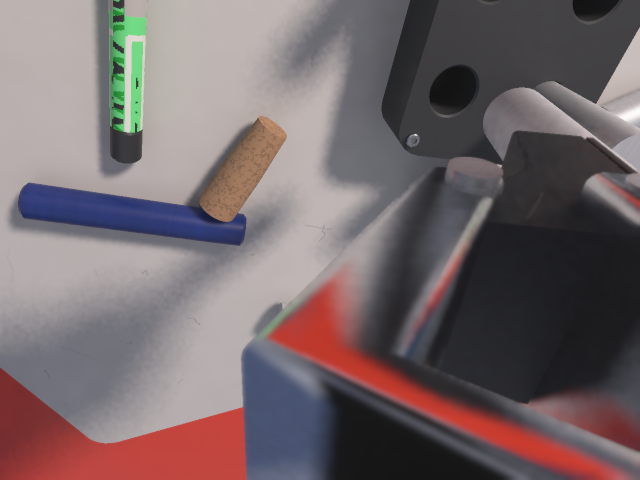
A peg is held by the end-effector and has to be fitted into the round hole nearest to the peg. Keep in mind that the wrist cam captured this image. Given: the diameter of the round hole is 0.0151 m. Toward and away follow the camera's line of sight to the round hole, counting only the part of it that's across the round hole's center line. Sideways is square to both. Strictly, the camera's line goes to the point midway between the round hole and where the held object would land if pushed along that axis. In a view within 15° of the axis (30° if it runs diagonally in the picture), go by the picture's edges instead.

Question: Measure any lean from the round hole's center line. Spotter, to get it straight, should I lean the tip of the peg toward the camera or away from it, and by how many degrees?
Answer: Toward the camera, 14.1°

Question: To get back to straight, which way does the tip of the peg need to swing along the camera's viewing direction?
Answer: Toward the camera

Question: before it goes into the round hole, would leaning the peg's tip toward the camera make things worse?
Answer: no

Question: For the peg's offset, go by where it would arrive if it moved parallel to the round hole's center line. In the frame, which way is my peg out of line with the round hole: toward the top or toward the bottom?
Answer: top

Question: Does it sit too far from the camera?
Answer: No.
